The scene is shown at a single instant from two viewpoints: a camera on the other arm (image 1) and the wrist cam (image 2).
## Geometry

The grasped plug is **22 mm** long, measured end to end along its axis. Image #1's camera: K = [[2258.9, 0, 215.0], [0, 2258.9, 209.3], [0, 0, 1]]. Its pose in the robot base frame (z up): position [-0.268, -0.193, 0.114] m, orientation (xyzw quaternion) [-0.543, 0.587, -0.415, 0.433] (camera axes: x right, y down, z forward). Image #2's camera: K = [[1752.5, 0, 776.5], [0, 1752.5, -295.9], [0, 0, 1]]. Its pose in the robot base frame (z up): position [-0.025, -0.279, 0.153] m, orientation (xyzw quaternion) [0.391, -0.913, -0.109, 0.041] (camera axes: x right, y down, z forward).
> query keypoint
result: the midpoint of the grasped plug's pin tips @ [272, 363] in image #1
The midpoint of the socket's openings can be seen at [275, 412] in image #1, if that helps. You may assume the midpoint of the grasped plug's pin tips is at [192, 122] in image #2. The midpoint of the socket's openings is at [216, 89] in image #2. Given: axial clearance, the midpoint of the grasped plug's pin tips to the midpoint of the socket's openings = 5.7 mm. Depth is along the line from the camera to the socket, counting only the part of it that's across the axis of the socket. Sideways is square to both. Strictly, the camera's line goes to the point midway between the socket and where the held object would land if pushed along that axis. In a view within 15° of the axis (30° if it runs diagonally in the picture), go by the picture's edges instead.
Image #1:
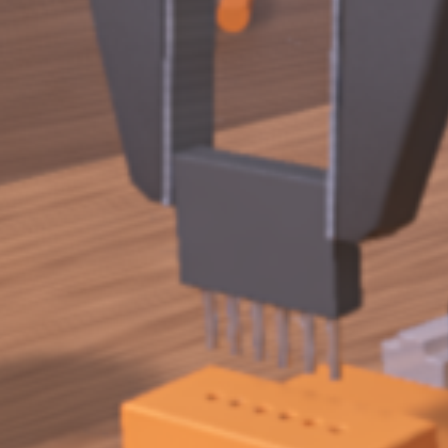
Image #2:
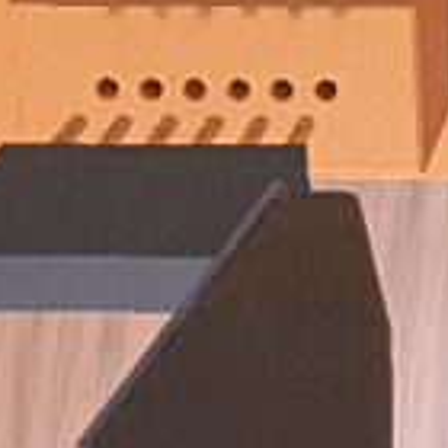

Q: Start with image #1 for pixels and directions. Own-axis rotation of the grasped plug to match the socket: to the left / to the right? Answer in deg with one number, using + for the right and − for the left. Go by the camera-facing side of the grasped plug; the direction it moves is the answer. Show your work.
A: Across its leading end, its midline runs from [209, 346] to [339, 380]
Matched to the socket, that would run from [209, 346] to [339, 380]
So it's rolled about 0°
So: 0
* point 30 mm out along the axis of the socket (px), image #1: [260, 145]
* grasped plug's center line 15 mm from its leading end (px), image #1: [265, 230]
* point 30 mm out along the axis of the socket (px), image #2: [63, 300]
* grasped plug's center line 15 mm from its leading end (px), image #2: [120, 223]
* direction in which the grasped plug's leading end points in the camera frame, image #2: [0.01, -0.23, 0.97]
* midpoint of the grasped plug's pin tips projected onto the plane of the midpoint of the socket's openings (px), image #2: [216, 89]
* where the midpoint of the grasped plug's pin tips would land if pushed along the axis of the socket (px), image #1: [275, 412]
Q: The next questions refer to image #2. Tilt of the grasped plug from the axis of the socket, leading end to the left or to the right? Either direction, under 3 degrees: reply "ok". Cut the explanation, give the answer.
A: ok
